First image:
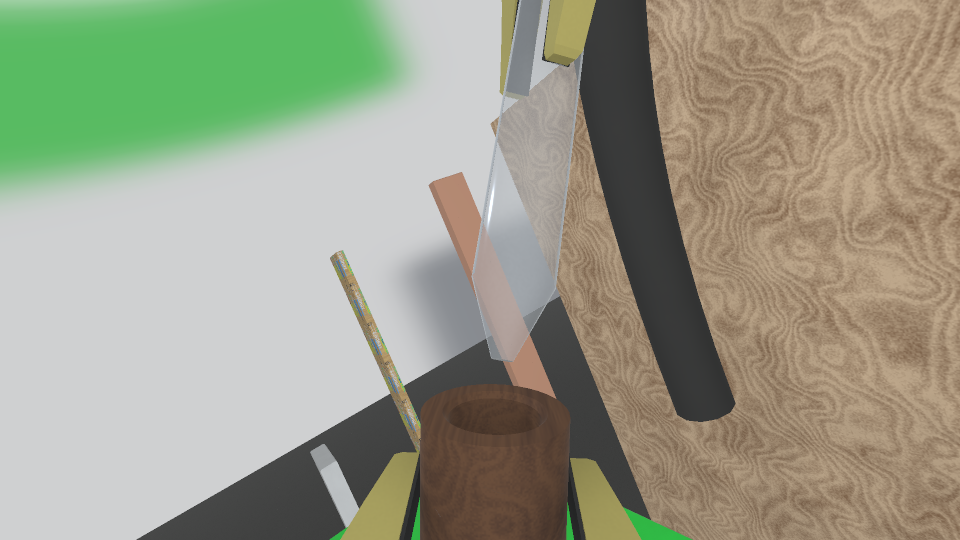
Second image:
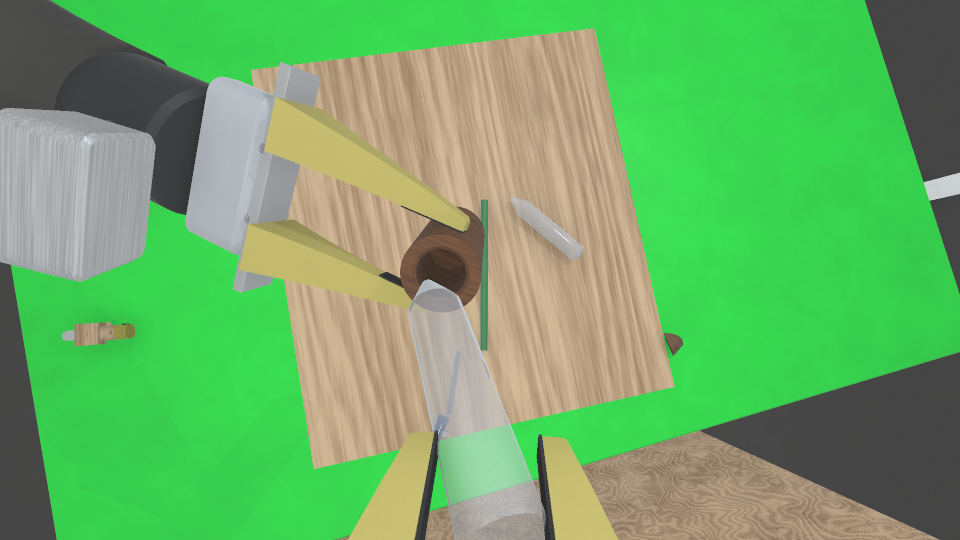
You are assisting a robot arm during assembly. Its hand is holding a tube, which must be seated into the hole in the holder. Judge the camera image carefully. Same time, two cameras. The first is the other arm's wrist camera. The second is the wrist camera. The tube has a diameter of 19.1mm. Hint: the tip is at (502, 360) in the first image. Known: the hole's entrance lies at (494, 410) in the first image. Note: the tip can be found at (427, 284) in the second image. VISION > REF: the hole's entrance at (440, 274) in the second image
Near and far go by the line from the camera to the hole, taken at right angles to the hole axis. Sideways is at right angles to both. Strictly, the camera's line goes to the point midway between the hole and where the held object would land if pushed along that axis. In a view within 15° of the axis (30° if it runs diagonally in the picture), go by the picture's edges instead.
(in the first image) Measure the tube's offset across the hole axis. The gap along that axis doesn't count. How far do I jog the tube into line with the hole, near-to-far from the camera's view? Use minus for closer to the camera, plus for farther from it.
+3.2 mm

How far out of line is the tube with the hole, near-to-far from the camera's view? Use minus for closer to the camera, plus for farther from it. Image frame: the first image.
-3.2 mm

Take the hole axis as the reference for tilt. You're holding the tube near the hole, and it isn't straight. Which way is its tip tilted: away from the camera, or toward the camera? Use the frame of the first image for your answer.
toward

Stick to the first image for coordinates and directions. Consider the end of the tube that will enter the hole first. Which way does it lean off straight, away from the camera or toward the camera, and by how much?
Toward the camera, 21°
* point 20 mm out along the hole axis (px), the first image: (496, 322)
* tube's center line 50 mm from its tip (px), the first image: (531, 155)
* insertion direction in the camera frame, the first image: [-0.01, 1.00, 0.09]
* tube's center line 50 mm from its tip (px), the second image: (456, 378)
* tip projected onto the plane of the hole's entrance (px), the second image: (432, 274)
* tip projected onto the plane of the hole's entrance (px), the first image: (501, 416)
